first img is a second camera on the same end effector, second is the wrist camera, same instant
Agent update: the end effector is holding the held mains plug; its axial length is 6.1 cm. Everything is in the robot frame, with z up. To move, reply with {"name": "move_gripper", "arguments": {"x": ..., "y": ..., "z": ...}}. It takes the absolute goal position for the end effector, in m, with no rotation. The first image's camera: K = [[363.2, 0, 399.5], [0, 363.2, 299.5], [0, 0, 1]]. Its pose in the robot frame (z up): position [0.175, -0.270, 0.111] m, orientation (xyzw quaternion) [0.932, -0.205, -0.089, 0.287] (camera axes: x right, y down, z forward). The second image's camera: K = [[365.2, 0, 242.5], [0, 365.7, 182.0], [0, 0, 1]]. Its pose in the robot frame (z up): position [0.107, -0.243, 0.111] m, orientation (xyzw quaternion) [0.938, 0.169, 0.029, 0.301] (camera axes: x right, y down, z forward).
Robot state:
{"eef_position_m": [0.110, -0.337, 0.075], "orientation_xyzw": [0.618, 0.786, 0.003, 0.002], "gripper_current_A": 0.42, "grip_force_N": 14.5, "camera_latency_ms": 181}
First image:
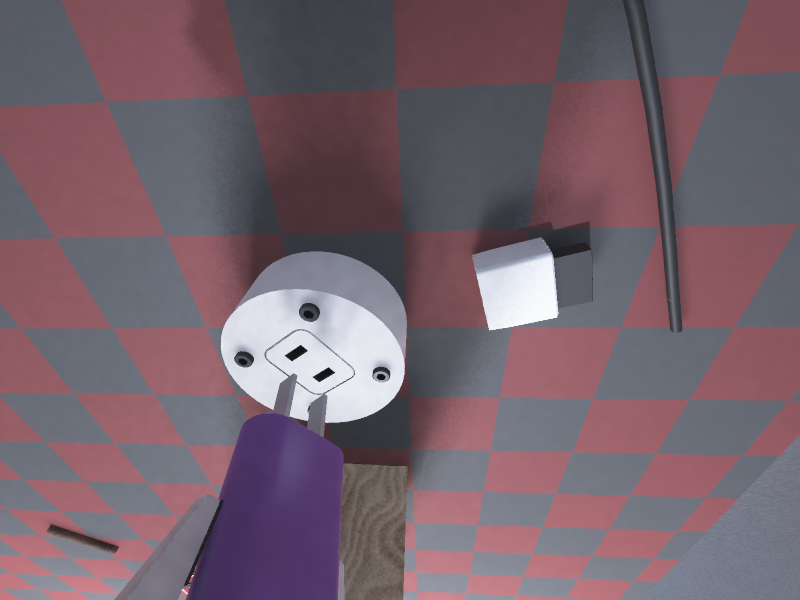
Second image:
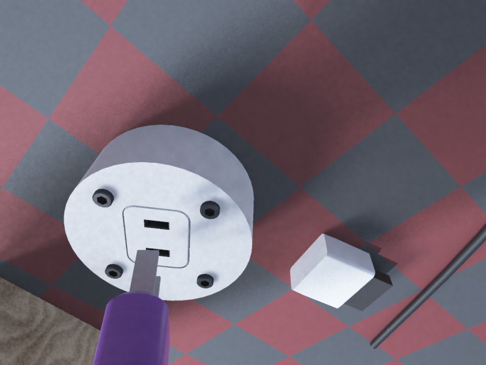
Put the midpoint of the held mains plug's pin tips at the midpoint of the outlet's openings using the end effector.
{"name": "move_gripper", "arguments": {"x": 0.110, "y": -0.336, "z": 0.065}}
